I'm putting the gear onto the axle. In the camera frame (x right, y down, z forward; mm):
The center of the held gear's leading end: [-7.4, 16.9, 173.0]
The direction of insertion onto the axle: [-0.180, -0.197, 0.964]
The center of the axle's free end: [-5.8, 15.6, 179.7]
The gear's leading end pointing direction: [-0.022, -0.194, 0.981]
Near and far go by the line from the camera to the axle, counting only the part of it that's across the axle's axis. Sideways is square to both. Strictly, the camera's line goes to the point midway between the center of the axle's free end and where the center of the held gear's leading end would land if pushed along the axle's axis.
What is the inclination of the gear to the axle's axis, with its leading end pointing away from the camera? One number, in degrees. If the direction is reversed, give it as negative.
4.3

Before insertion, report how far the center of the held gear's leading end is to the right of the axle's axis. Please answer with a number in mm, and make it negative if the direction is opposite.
-3

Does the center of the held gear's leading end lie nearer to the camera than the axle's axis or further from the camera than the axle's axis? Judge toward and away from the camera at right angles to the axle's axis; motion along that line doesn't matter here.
Nearer

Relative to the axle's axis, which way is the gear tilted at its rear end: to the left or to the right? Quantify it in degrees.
Left, 8.1°
